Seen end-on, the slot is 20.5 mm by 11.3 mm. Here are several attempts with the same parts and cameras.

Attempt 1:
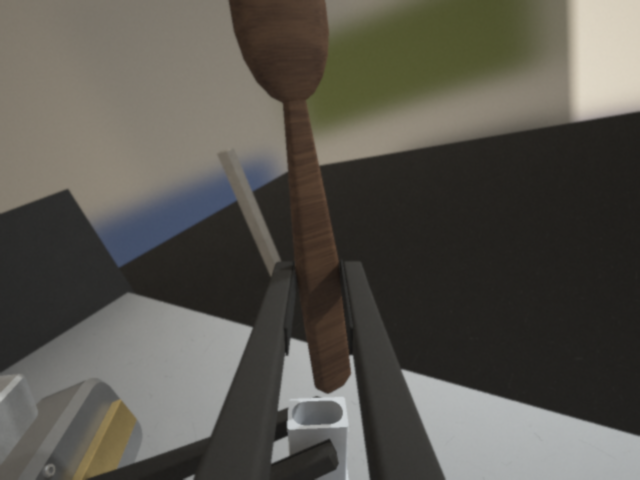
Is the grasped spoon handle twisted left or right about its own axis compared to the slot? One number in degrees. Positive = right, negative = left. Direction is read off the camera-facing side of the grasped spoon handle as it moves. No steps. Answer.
28
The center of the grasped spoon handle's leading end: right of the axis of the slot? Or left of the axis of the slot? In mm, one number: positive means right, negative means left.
7
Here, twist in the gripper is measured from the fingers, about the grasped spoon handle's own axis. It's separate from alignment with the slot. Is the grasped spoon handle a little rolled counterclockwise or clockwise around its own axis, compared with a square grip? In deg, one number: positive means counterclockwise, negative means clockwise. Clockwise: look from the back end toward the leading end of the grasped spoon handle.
30
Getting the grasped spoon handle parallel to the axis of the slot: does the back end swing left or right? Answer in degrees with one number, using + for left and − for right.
-7
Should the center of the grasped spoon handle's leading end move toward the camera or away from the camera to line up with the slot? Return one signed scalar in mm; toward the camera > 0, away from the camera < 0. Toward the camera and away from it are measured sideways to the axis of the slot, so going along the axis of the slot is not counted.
1
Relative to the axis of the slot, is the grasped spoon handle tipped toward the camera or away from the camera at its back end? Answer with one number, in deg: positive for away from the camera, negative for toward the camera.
1
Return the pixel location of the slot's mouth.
(317, 412)
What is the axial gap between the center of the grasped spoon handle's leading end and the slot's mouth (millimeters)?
12 mm

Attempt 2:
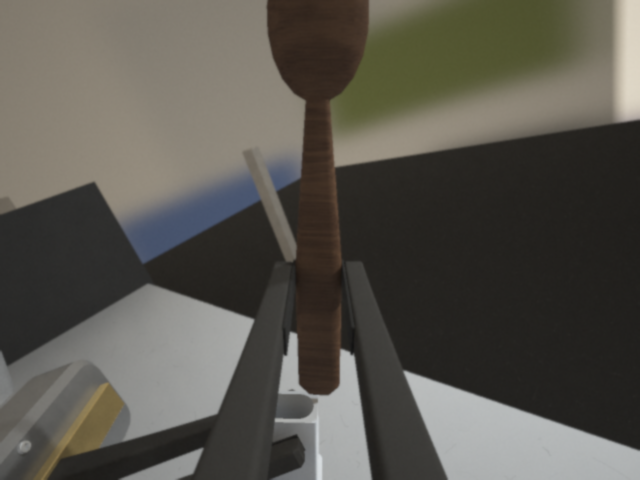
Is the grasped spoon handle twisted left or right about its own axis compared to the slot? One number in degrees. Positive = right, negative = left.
-4
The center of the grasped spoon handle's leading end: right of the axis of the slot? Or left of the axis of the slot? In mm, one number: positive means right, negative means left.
12
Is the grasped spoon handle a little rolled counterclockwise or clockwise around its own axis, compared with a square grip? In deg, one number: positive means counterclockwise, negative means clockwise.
-6
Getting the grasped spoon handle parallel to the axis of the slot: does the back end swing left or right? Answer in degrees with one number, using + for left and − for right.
0
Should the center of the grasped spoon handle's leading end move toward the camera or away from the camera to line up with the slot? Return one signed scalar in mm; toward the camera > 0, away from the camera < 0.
2
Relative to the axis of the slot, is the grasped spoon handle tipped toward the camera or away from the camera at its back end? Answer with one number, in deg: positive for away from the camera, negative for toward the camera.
4
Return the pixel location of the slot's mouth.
(286, 405)
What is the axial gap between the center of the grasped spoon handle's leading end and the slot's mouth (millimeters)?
4 mm
